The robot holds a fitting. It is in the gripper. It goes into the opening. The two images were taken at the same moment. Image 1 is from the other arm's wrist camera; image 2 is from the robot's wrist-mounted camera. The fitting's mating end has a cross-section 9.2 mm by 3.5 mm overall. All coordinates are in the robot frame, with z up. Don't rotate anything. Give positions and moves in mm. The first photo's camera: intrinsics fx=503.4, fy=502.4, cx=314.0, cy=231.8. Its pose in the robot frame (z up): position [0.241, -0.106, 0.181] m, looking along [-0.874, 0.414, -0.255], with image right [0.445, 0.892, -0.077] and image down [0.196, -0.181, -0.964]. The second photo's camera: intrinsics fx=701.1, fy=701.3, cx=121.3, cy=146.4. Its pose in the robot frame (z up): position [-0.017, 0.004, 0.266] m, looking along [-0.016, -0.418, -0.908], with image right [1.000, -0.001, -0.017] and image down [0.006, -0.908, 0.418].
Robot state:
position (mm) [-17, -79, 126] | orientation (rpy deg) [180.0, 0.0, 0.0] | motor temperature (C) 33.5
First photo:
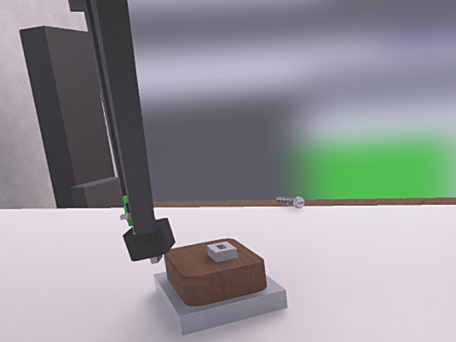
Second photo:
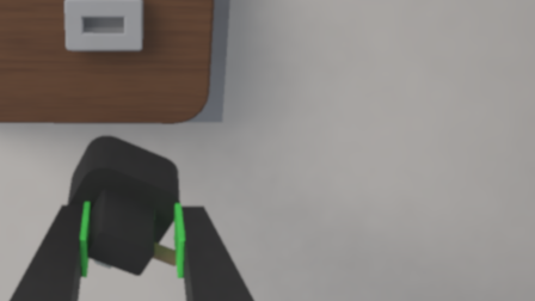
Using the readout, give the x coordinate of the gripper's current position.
-17 mm
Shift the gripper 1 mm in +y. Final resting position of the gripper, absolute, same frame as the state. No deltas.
[-17, -78, 126]
